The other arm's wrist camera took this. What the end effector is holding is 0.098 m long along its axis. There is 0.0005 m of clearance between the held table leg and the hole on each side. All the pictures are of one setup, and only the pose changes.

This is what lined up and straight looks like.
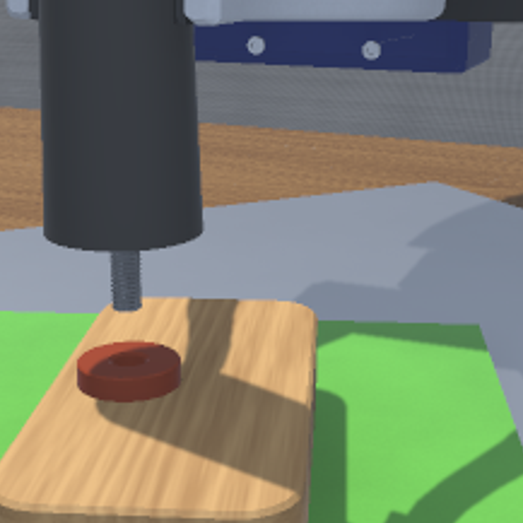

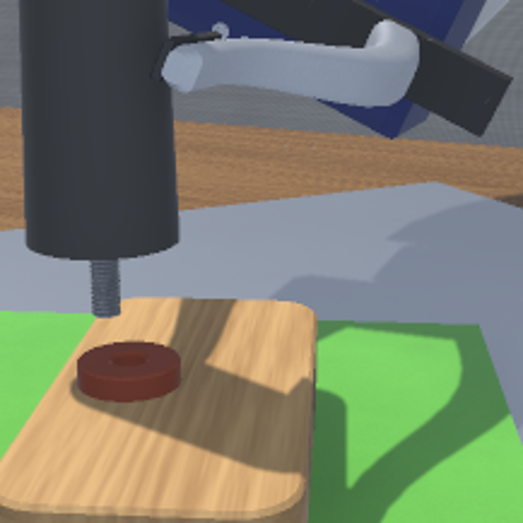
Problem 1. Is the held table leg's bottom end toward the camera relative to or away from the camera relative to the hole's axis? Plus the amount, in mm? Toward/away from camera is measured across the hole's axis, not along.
away, 7 mm
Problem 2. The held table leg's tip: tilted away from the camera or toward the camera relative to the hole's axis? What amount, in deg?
0°
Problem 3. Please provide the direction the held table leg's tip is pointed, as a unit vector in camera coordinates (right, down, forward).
[-0.01, 0.95, 0.30]
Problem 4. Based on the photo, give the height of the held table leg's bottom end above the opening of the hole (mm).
7 mm

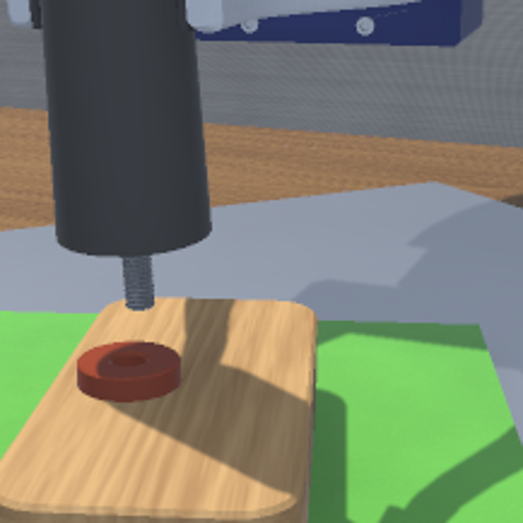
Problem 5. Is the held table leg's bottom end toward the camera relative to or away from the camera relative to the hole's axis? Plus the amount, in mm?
away, 5 mm
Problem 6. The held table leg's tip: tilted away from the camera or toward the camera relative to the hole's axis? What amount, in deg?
away, 3°
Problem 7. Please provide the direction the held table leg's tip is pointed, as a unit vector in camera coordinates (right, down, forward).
[0.02, 0.93, 0.36]
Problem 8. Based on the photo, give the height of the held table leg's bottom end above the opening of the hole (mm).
9 mm

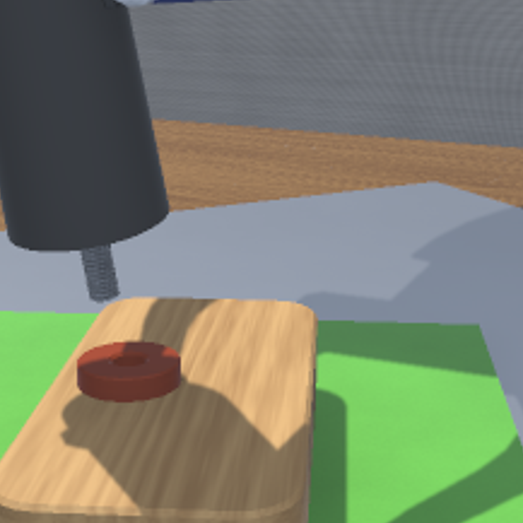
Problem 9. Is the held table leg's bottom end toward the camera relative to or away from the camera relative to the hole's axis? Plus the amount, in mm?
toward, 2 mm
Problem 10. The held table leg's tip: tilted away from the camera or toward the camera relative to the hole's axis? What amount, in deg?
away, 5°
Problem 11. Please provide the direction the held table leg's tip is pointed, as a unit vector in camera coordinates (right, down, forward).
[0.12, 0.91, 0.40]
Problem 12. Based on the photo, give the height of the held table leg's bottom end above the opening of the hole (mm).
14 mm

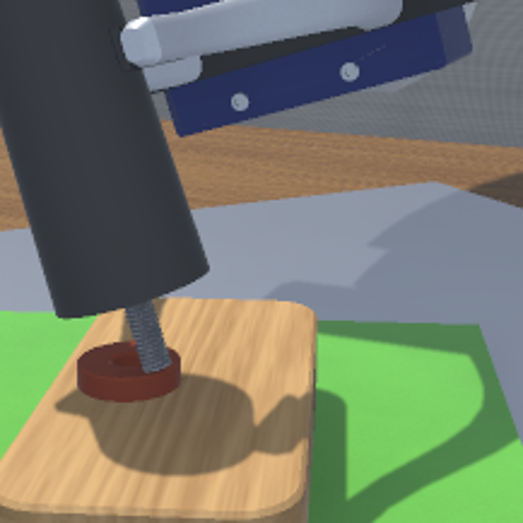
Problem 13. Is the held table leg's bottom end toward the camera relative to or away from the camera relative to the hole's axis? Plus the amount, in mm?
toward, 7 mm
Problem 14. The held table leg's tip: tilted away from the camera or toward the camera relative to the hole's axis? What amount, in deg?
toward, 8°
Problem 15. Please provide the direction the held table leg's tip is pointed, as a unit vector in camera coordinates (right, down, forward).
[0.27, 0.94, 0.20]
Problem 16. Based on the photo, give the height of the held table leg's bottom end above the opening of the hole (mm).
1 mm

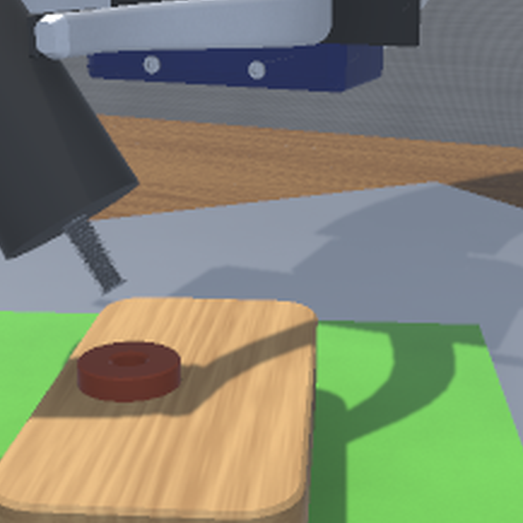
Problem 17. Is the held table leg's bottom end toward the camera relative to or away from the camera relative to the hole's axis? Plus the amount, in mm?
away, 5 mm
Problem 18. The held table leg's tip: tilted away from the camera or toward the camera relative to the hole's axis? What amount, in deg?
toward, 18°
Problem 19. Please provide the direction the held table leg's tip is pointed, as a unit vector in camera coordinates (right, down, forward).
[0.51, 0.86, 0.07]
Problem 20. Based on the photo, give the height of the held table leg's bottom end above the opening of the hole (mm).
13 mm
